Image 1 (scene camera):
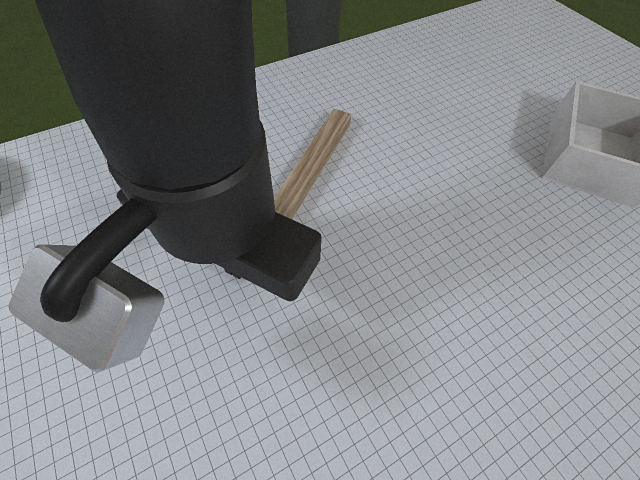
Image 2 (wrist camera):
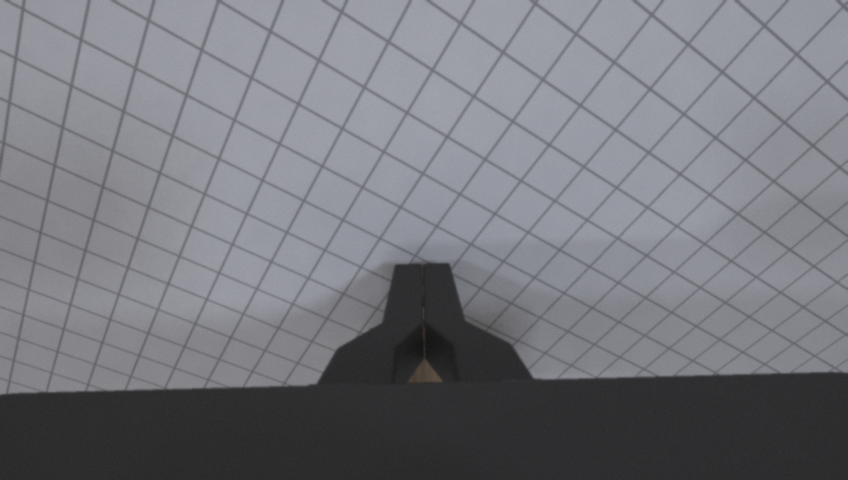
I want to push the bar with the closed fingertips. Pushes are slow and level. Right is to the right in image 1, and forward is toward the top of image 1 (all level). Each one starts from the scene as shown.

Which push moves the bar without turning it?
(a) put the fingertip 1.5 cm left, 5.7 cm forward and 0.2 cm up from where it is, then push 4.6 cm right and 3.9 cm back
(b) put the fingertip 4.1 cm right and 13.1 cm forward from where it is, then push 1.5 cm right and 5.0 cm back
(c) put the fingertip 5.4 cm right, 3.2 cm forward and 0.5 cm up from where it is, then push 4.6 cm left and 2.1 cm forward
(b)
